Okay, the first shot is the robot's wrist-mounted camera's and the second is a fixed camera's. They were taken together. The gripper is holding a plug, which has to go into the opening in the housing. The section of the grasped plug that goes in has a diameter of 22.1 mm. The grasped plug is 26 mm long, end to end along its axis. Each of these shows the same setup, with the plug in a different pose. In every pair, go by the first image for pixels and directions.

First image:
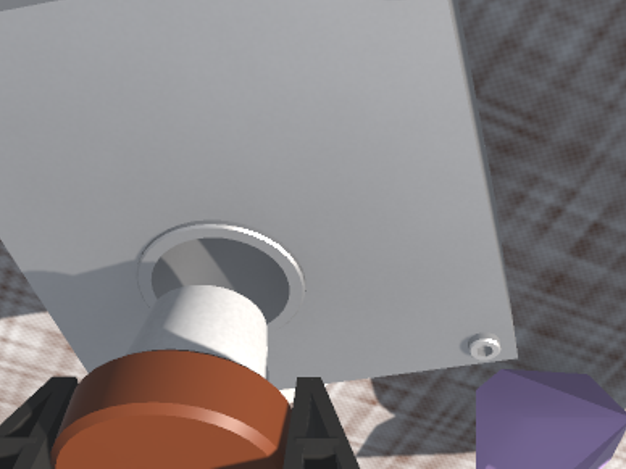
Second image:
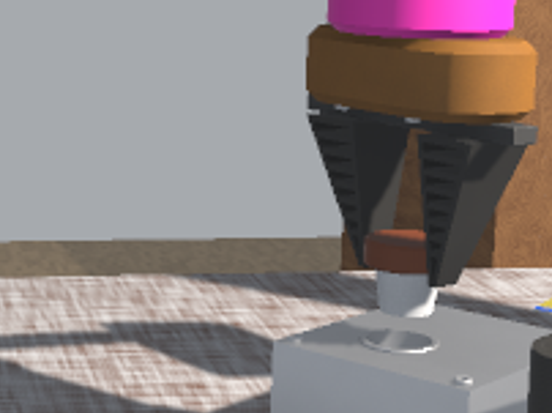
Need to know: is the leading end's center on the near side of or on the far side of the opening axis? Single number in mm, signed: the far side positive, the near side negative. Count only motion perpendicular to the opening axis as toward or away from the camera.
-2

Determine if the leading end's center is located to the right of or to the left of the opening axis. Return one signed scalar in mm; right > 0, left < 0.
-1

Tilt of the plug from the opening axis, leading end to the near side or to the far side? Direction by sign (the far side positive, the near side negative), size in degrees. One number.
0
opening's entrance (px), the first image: (220, 287)
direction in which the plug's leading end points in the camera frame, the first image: [0.00, -0.55, 0.83]
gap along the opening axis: 10 mm

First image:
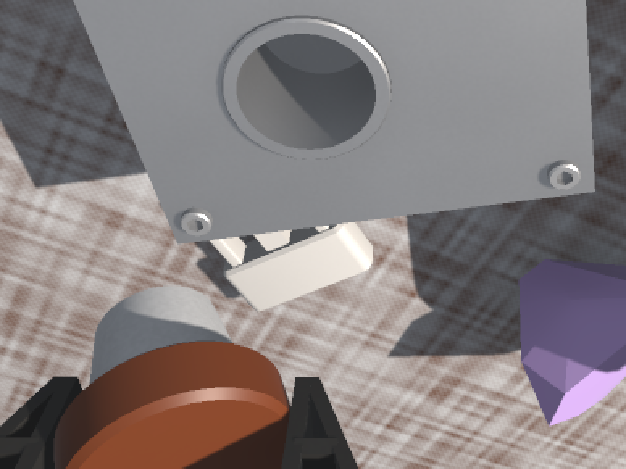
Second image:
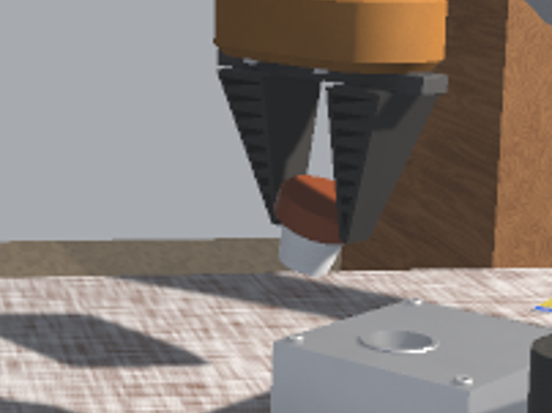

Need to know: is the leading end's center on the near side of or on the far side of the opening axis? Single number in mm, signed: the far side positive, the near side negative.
31

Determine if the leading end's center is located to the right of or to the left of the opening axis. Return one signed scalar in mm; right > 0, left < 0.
-14
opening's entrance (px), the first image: (306, 94)
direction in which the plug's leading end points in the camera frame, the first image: [-0.37, -0.52, 0.77]
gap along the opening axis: 27 mm

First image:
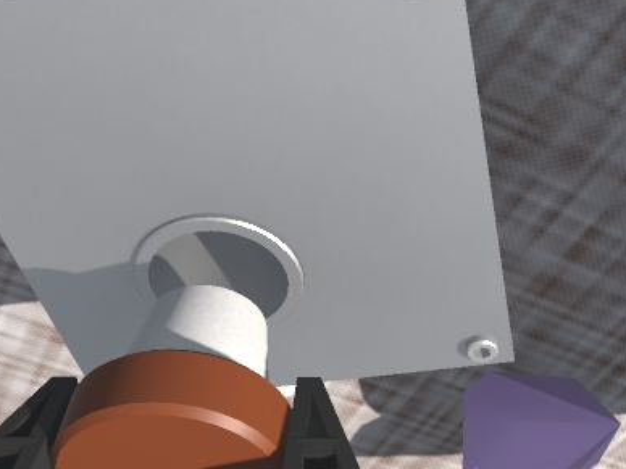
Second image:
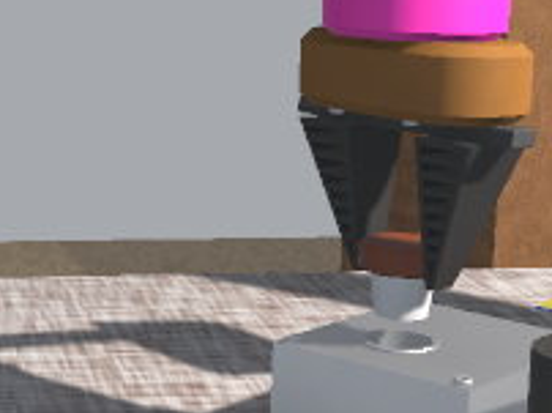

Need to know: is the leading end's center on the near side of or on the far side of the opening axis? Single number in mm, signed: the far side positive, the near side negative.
0

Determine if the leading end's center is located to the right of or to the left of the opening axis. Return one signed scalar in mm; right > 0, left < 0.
0

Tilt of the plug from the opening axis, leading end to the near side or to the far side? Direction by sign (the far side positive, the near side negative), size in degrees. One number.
0
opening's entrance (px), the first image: (218, 281)
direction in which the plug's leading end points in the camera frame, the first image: [0.00, -0.55, 0.83]
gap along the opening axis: 9 mm

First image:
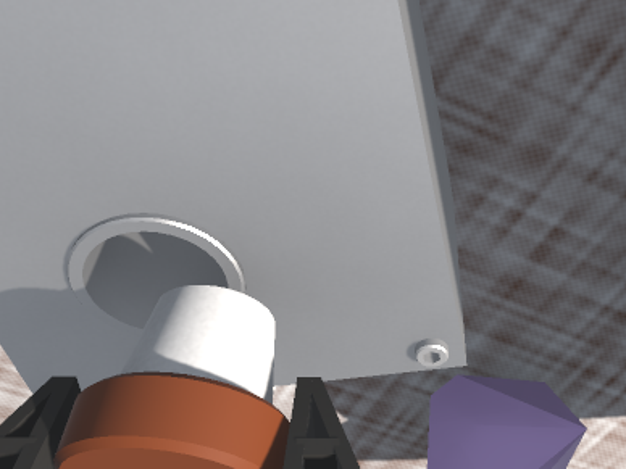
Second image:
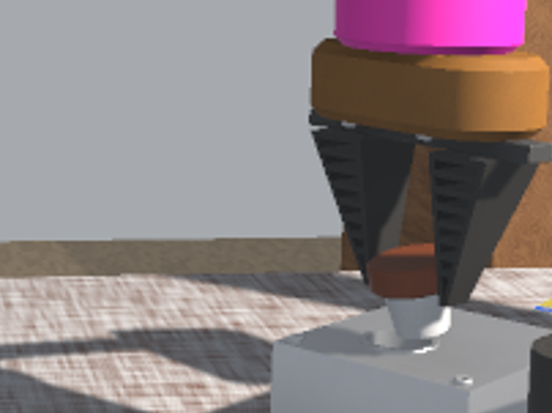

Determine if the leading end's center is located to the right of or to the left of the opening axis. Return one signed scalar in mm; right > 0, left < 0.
10

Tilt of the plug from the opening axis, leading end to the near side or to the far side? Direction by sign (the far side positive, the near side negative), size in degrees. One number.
-12
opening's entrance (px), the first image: (155, 284)
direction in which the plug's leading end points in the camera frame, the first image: [0.08, -0.70, 0.71]
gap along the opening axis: 6 mm
